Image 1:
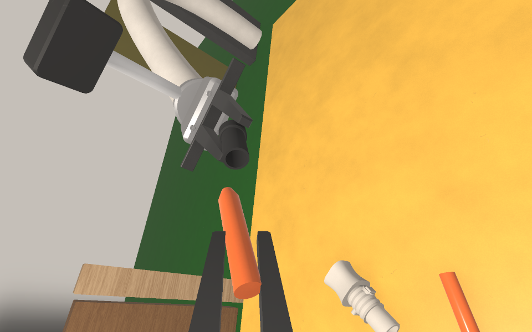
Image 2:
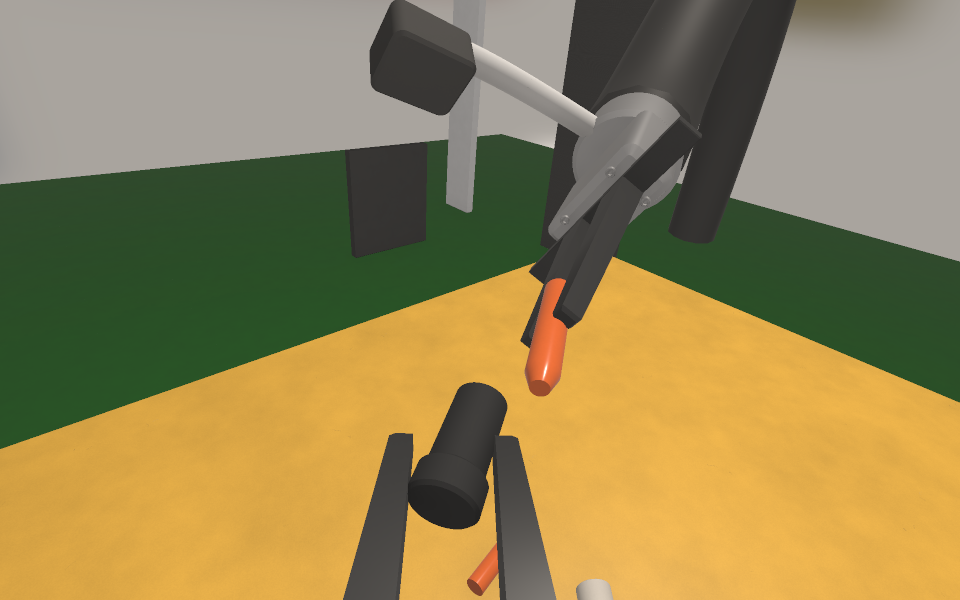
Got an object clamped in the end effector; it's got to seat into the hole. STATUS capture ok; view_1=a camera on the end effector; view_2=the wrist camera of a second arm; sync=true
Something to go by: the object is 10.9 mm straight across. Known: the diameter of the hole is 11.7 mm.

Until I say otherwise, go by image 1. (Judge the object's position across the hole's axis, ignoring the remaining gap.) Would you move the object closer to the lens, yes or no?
Yes

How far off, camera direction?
12 mm too far from the camera.

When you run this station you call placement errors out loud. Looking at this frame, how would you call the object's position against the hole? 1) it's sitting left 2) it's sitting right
1

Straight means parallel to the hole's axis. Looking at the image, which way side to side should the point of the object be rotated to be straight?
Right

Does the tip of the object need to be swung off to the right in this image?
Yes.
